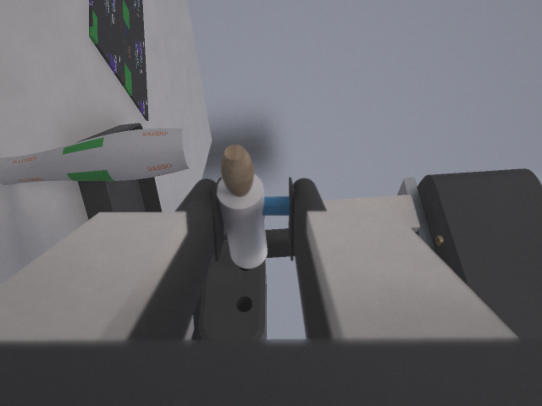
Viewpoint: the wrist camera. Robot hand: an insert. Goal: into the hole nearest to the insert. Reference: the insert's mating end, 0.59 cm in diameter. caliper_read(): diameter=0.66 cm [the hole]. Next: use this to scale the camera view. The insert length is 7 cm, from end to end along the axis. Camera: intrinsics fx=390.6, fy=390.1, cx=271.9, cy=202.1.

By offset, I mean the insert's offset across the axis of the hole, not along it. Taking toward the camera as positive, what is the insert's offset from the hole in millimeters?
4.6 mm

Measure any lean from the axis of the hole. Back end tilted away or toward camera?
away

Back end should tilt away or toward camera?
toward

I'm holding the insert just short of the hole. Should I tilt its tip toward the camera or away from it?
Away from the camera.

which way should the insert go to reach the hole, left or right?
left
